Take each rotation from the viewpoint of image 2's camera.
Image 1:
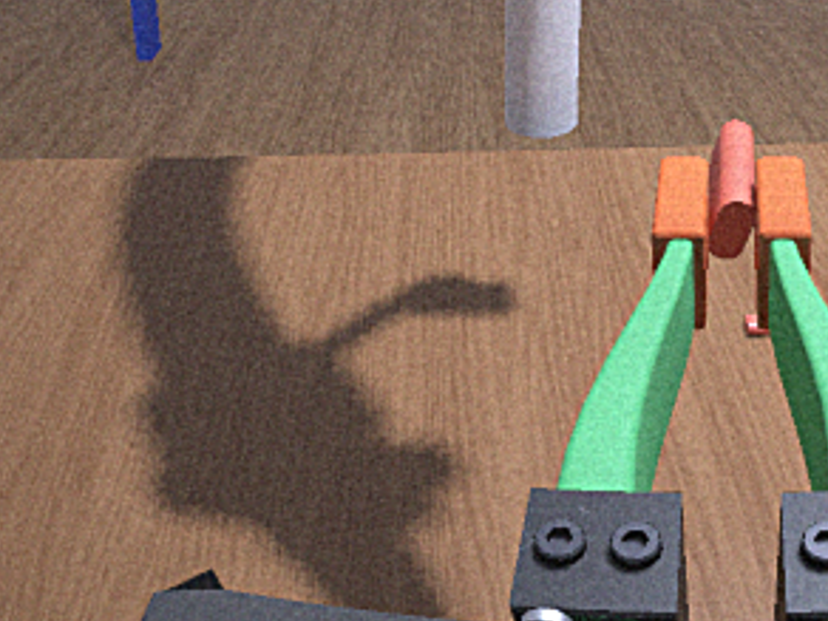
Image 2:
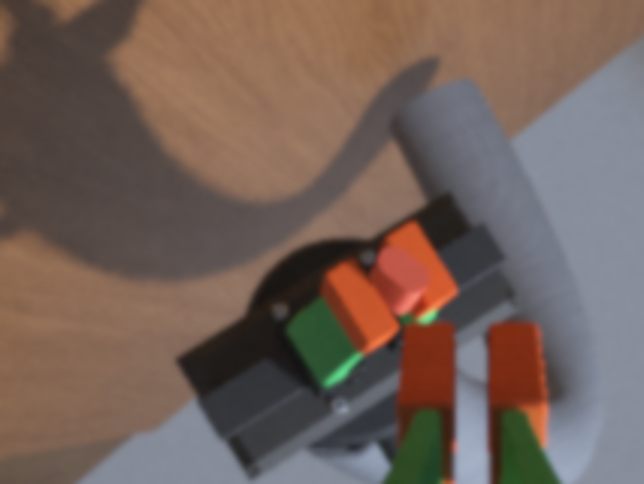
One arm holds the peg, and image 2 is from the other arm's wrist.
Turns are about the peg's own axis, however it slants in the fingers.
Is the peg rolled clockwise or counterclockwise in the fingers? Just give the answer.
counterclockwise
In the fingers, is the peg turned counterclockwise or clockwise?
counterclockwise
